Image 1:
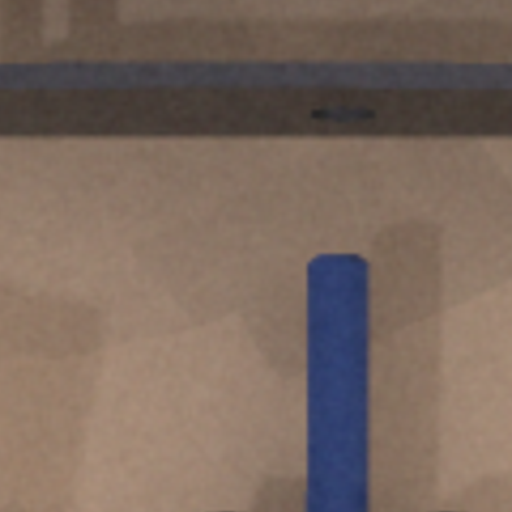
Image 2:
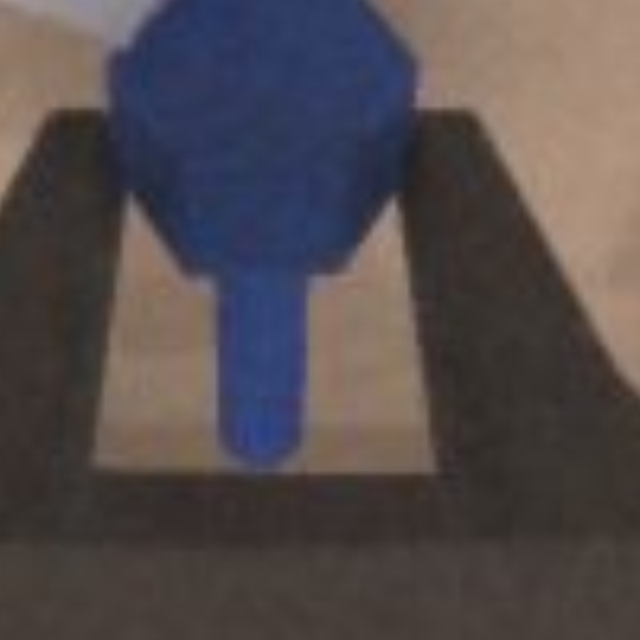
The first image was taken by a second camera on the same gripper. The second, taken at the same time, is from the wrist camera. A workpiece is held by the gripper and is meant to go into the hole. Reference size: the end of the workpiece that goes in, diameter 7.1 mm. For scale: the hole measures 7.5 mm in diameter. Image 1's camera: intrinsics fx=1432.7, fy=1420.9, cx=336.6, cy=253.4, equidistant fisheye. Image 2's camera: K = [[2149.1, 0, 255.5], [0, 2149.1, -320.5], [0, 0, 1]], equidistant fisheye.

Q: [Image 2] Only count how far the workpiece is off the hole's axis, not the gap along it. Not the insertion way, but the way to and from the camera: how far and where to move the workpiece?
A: 7.1 mm closer to the camera
